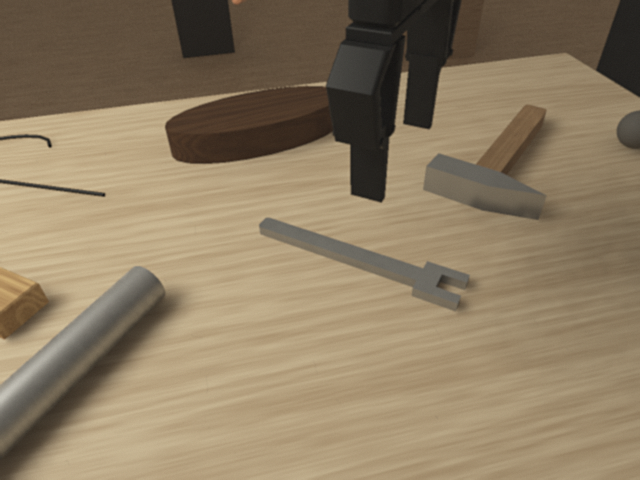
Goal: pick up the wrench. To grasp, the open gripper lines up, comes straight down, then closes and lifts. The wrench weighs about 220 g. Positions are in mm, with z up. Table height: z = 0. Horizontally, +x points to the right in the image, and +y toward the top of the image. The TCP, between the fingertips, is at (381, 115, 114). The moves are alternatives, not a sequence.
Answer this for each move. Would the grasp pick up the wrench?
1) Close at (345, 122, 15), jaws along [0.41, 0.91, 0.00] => No
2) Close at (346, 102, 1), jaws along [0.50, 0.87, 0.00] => No
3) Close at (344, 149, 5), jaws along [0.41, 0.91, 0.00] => Yes
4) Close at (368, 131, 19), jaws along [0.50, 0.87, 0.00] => No
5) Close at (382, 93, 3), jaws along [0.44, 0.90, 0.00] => Yes
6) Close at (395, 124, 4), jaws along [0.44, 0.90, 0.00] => Yes
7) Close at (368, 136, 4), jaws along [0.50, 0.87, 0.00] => Yes
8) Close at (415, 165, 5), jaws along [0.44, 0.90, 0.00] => No
